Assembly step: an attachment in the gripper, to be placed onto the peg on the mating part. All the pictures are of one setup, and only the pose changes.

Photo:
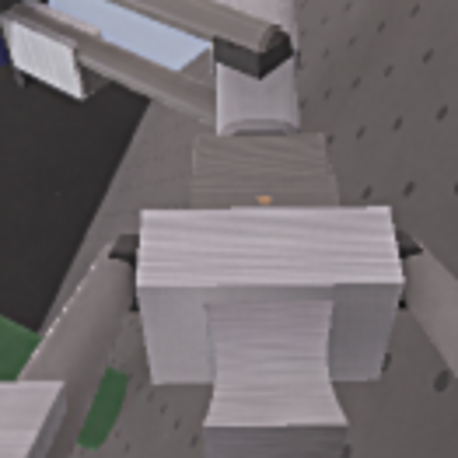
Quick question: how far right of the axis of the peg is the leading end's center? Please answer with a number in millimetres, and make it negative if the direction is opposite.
0.0
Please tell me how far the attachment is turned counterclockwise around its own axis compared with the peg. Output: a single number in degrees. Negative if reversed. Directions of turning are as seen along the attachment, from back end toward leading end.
0
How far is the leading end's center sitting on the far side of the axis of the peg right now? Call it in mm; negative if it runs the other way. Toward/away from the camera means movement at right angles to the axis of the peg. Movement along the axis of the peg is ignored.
0.0
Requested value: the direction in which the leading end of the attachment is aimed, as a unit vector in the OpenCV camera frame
[-0.02, -0.77, 0.64]

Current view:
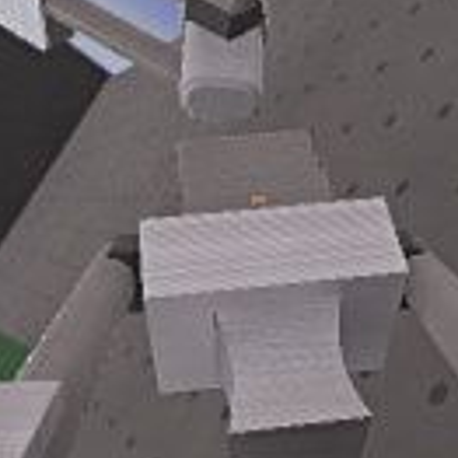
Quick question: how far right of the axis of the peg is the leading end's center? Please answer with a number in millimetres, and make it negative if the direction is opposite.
6.2
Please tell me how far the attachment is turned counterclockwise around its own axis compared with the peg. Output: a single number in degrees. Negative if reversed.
8
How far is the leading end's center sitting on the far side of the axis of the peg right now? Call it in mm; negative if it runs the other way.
4.7
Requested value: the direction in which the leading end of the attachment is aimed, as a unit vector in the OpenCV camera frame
[-0.13, -0.77, 0.63]

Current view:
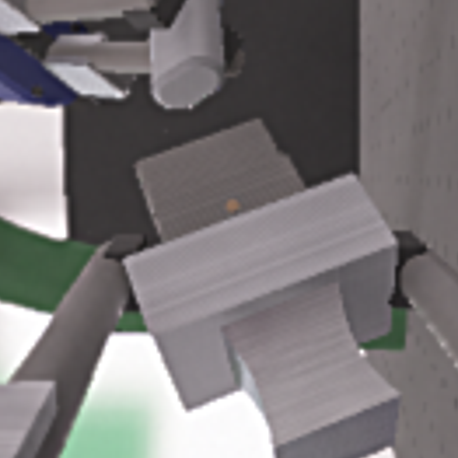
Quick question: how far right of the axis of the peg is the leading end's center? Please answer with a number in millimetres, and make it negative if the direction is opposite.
2.9
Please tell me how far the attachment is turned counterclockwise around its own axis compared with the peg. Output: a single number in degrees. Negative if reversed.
-29
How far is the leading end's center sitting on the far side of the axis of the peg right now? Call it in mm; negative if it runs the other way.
-2.7
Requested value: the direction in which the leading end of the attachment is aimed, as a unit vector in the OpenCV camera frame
[-0.36, -0.75, 0.56]

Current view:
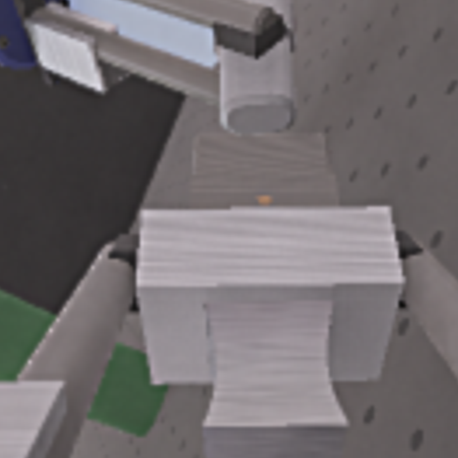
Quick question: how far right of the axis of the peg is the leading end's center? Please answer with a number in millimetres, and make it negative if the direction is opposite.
-0.2
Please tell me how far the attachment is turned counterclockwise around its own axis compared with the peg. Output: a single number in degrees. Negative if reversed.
-5
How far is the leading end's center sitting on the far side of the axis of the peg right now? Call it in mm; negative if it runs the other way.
-7.8
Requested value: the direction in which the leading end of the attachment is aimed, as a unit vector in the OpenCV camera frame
[-0.02, -0.77, 0.64]

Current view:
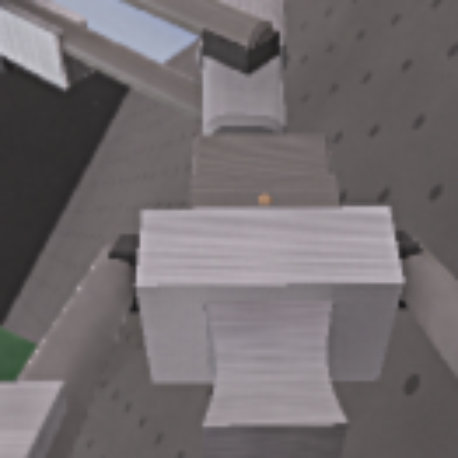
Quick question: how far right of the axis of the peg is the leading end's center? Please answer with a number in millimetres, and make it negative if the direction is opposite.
3.7
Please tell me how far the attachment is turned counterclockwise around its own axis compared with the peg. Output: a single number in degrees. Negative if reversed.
3
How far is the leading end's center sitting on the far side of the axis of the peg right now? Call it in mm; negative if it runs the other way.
0.8
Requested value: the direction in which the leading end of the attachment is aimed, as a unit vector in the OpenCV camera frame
[-0.02, -0.77, 0.64]
